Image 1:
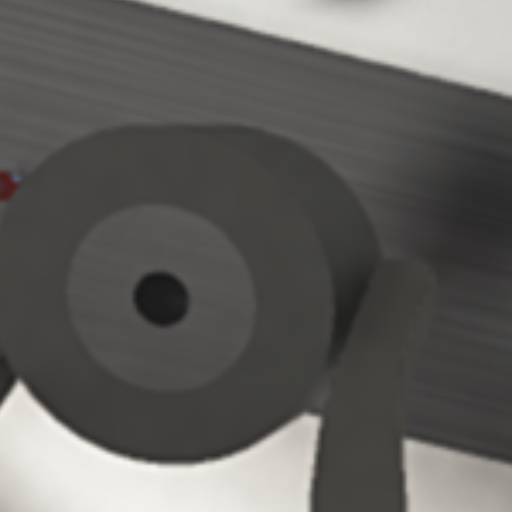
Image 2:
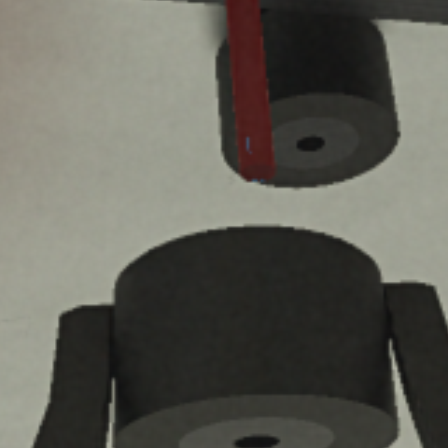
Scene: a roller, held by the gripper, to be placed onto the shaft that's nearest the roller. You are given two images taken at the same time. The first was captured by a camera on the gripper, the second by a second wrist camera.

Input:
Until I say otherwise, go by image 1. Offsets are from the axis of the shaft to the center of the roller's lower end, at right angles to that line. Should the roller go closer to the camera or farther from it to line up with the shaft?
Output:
Farther

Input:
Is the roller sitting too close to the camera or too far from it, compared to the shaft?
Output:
Too close

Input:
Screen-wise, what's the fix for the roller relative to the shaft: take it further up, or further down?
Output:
Take it further down on the screen.

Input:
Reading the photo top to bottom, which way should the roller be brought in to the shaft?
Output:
Toward the bottom

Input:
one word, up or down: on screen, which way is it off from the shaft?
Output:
up
